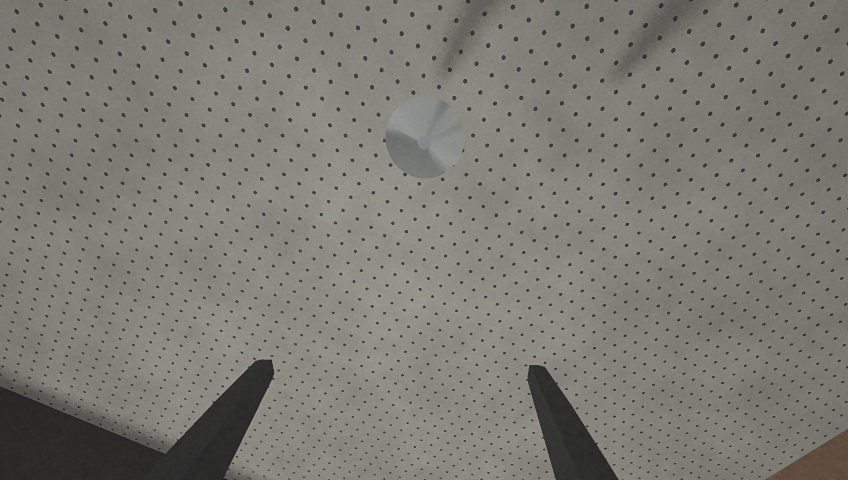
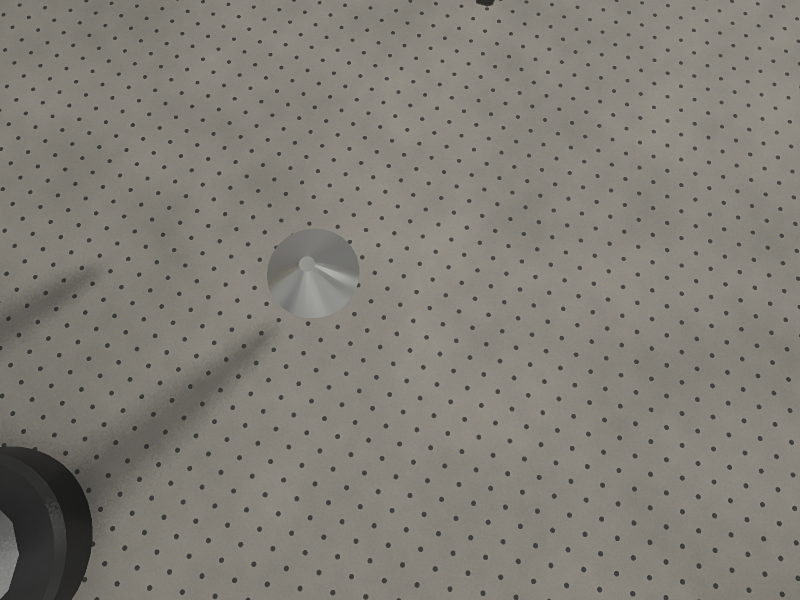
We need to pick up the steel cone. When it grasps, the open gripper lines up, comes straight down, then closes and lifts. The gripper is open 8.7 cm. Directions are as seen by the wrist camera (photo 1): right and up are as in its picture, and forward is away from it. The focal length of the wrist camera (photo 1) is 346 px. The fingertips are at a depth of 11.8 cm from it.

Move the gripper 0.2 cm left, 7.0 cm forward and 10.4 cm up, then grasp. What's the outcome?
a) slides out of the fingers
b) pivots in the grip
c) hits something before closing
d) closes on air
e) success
d

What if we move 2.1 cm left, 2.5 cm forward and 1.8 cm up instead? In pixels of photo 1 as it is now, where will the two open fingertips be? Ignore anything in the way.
(248, 301) and (458, 304)

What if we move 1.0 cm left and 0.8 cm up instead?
(245, 344) and (500, 349)

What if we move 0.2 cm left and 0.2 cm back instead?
(265, 367) and (524, 373)

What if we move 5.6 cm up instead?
(273, 204) and (528, 207)

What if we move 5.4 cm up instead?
(273, 207) and (528, 210)
